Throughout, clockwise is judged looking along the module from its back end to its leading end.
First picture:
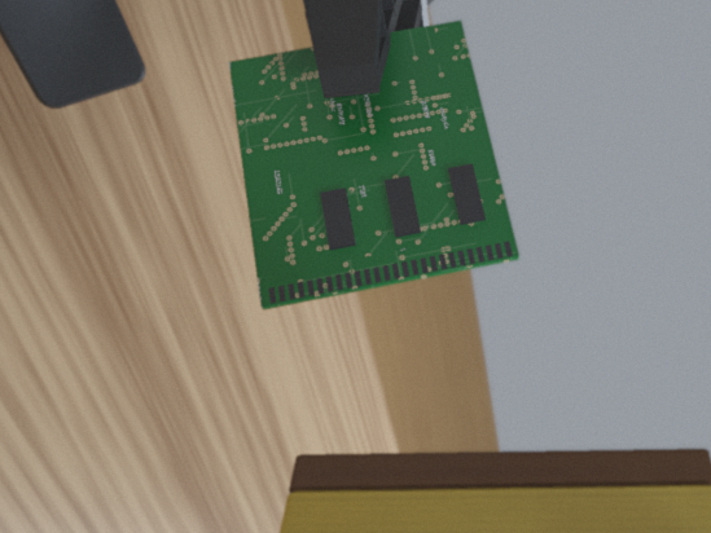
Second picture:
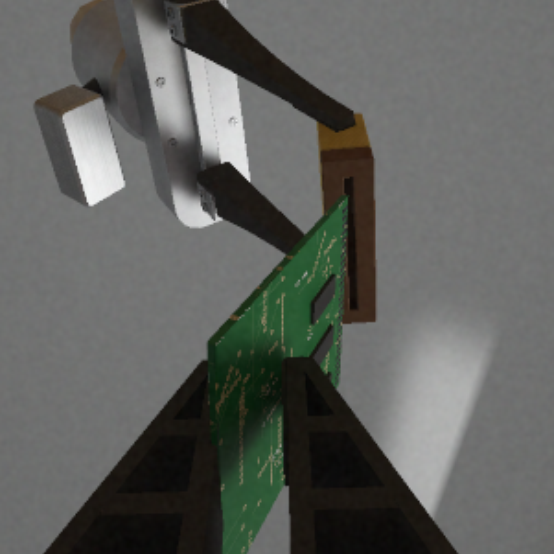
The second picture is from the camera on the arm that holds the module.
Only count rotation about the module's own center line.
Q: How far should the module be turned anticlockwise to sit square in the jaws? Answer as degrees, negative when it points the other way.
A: 2

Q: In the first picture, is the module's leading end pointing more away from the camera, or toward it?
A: Toward
